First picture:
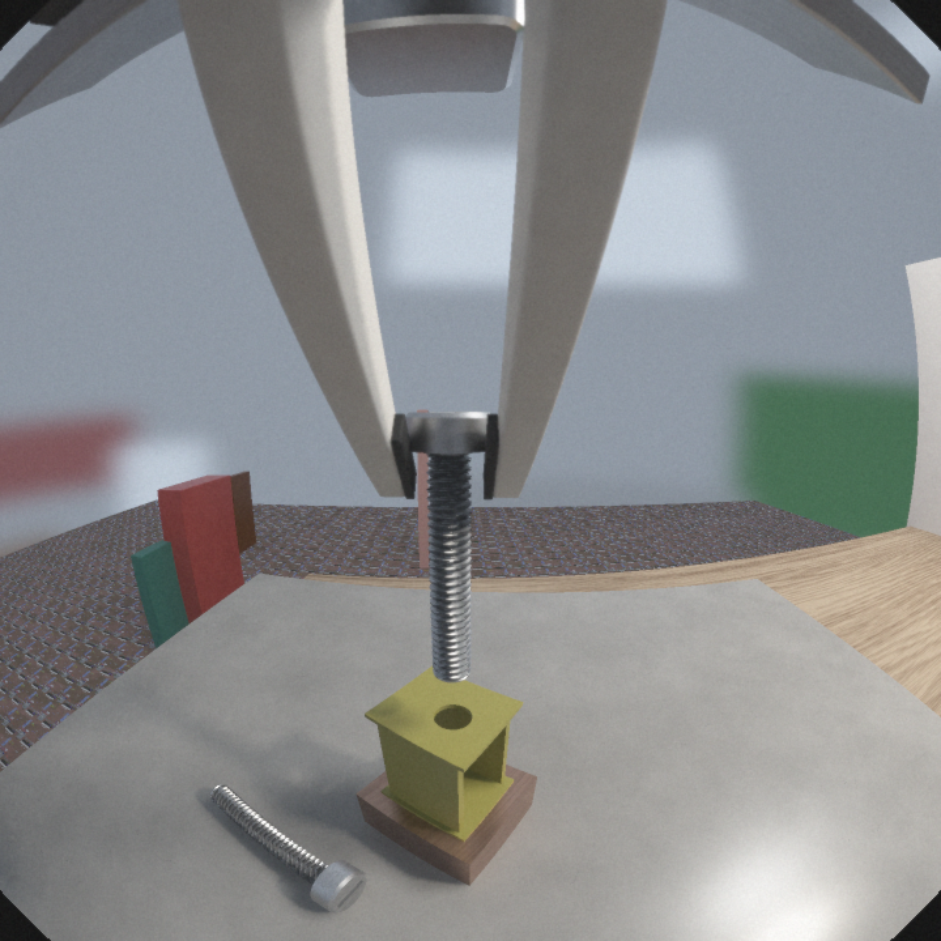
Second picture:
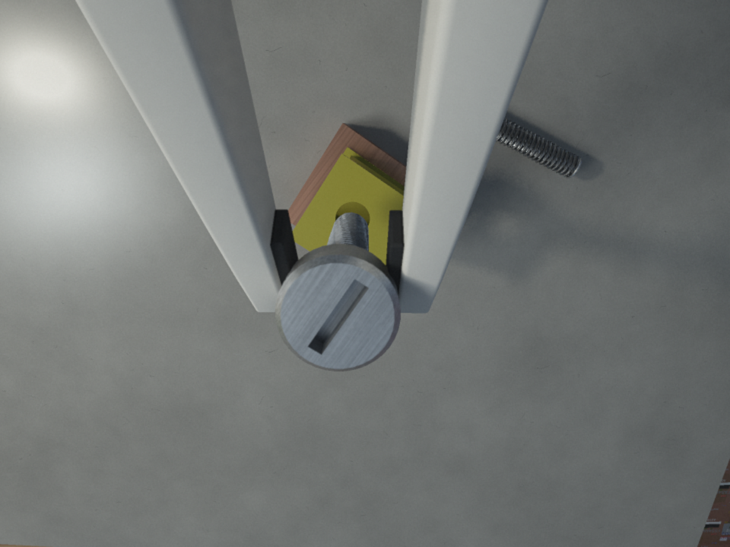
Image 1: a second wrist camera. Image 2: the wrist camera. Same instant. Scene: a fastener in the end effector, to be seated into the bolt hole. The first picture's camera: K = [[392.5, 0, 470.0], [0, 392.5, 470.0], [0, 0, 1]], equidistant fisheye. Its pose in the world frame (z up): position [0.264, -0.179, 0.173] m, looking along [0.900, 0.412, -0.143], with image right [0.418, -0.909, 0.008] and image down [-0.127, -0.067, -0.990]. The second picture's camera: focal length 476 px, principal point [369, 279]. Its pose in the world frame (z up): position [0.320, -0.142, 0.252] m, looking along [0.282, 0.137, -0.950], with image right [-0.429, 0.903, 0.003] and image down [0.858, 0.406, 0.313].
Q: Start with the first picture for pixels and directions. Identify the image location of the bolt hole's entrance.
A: [452, 716]
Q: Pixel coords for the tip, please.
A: [451, 672]
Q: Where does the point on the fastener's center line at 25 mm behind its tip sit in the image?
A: [450, 604]
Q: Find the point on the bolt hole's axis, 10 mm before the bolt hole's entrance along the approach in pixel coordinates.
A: [452, 695]
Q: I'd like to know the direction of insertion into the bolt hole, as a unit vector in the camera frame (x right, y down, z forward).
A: [-0.01, 0.99, 0.14]
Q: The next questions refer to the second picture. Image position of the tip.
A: [350, 229]
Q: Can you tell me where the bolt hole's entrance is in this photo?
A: [352, 219]
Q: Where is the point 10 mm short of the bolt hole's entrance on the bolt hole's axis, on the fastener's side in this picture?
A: [351, 224]
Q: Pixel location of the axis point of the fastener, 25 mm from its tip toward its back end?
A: [348, 247]
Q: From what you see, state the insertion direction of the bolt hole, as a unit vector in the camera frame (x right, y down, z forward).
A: [0.00, -0.31, 0.95]
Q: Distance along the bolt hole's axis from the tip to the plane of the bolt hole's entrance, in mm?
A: 21 mm
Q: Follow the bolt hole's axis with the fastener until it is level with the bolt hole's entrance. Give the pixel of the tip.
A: [352, 217]
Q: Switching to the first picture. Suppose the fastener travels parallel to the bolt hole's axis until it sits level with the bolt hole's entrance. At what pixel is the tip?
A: [452, 717]
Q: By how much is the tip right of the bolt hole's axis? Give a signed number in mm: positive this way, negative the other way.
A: 0
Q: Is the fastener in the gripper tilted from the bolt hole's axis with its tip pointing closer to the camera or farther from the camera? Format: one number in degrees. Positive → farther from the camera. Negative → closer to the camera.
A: 1
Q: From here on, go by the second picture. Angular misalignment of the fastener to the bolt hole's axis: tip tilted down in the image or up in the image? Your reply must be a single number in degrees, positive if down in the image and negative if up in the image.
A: 1
